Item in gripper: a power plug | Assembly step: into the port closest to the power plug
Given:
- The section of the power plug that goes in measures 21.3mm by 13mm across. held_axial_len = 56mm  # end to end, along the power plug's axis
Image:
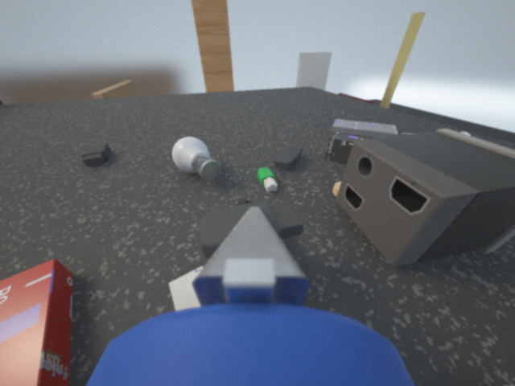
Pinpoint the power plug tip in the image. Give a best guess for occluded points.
(294, 219)
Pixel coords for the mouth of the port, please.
(405, 196)
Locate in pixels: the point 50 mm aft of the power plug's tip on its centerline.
(212, 236)
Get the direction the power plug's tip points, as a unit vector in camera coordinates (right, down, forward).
[0.96, -0.16, 0.22]
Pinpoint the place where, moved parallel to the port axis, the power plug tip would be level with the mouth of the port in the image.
(392, 203)
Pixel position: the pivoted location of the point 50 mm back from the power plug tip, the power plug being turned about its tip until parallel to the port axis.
(212, 232)
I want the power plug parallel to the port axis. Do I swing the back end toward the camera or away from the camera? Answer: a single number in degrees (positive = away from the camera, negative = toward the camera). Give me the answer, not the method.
4
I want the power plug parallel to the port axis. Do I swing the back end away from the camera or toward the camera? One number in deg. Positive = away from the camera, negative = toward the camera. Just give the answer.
4
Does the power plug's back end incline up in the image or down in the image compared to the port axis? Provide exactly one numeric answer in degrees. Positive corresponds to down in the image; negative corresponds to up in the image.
3
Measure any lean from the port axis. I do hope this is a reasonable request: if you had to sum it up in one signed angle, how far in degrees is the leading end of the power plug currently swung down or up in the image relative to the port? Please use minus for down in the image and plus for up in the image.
+3°
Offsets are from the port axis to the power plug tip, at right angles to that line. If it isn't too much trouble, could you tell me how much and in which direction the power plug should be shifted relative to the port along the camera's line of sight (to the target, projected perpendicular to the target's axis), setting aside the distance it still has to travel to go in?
11 mm toward the camera
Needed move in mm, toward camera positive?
11 mm
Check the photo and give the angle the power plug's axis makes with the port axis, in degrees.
5 degrees
